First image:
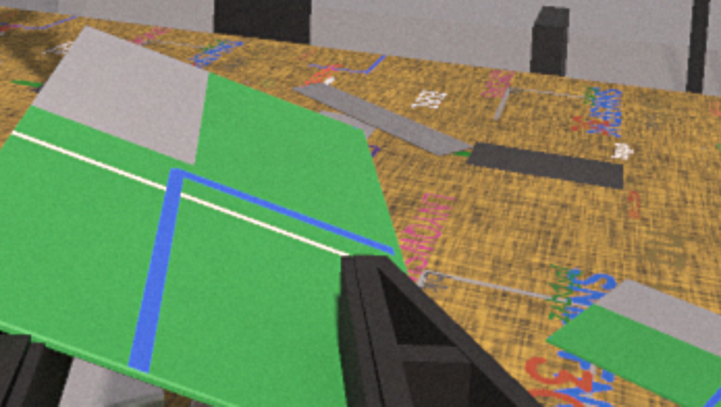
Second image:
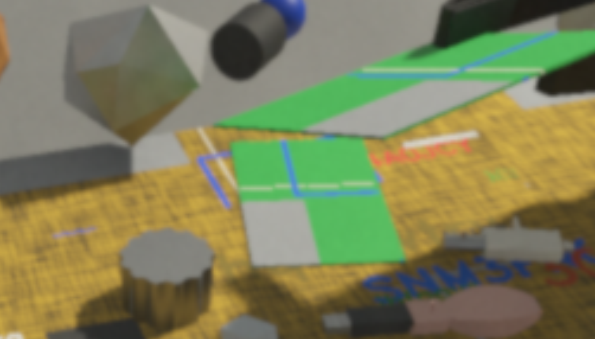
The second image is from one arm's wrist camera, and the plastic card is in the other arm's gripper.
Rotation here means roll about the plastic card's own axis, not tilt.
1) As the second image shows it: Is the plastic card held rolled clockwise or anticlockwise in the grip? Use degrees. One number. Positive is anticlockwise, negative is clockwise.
+20

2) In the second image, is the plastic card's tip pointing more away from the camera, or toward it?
toward

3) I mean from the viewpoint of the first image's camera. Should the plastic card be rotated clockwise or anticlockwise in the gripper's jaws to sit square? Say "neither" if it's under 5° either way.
anticlockwise
